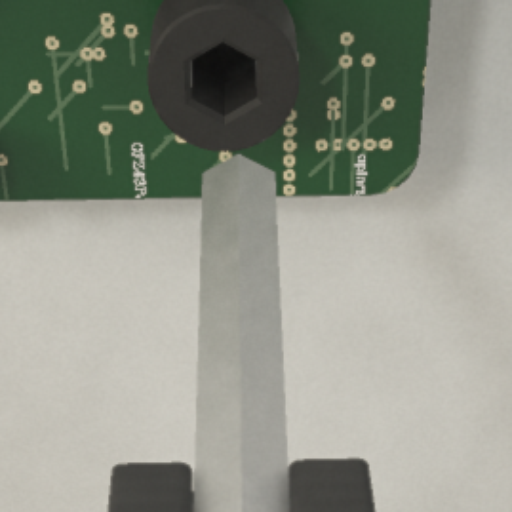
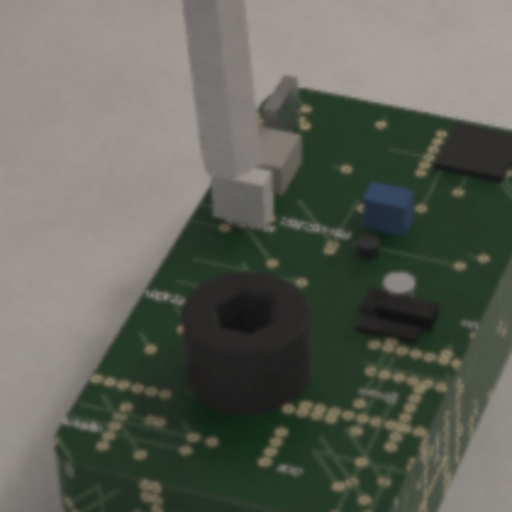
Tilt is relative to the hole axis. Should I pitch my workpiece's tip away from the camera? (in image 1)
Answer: Yes.
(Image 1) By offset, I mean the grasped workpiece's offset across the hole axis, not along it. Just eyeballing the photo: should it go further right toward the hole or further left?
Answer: It should go further left.
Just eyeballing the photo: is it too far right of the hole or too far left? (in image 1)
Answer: It's too far right.
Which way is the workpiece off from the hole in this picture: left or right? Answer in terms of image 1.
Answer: right
